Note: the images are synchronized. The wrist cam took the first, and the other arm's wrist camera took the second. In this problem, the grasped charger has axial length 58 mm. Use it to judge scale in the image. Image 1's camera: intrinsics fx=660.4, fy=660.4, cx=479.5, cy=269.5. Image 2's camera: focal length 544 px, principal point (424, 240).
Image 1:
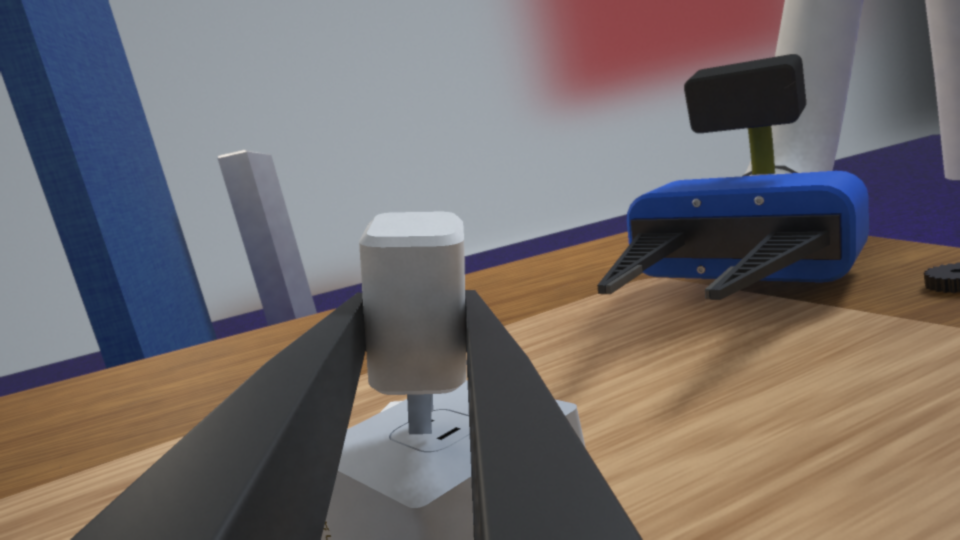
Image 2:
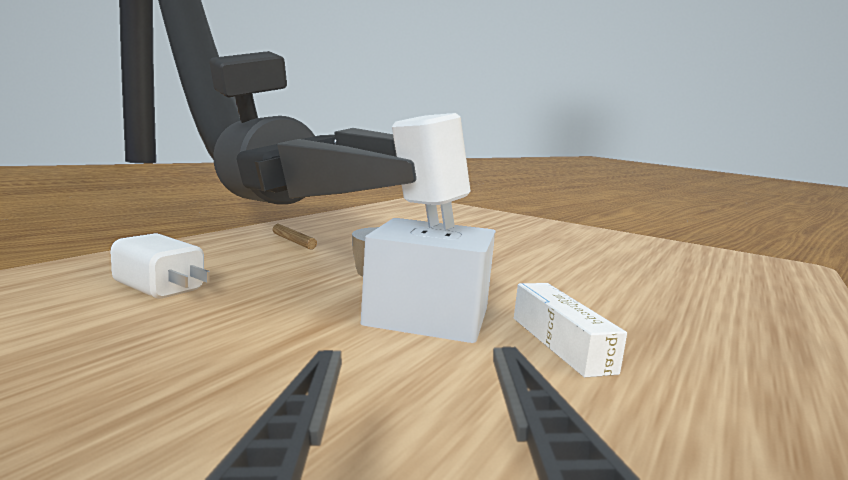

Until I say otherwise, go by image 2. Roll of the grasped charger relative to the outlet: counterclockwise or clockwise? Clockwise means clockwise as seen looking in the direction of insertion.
Clockwise
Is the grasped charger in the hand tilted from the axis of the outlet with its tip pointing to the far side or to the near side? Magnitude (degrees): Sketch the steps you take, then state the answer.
If it were straight, the grasped charger would be seen about 78° from end-on
It's seen about 75° from end-on
Its top leans 78 - 75 = 3° to the near side, so its tip points to the far side
So: Far side, 3°
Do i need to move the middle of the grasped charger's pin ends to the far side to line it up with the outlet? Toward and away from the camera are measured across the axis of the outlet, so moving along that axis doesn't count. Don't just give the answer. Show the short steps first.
Image 2: tip at (441, 227), outlet at (436, 233)
Image 1: tip at (421, 421), outlet at (435, 429)
Let g be the gap along the axis, d the offset away from image 2's camera, and s the offset to the right in image 2
s ≈ 2.6 mm
In image 2 it looks 3.4 mm out along the axis: 0.98 g + 0.22 d = 3.4
In image 1 it looks -3.3 mm across the axis (right is positive): -0.76 d - 0.65 s = -3.3
Solving: g = 3.0 mm, d = 2.1 mm
So: No
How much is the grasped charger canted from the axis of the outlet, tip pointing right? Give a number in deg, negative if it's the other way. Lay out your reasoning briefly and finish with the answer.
Tip at (441, 227)
50 mm back along its center line: (427, 133)
If it were straight, that would be at (450, 131)
The difference has a component of 22.4 px left
At about 1.97 px/mm, that's 22.4 / 1.97 = 11.4 mm
Its top leans asin(11.4 / 50) = 13° that way, so its tip points right
So: 13
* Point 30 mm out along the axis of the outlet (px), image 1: (409, 330)
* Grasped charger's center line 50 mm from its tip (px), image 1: (414, 252)
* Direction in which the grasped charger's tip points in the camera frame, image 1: [0.01, 0.96, 0.29]
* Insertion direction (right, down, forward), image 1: [0.22, 0.96, 0.19]
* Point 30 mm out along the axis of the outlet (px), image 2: (441, 176)
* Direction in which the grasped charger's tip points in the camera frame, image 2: [0.15, 0.95, 0.28]
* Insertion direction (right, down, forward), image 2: [-0.08, 0.97, 0.23]
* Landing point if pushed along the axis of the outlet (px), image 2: (441, 232)
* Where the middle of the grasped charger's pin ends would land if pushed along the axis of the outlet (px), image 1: (424, 431)
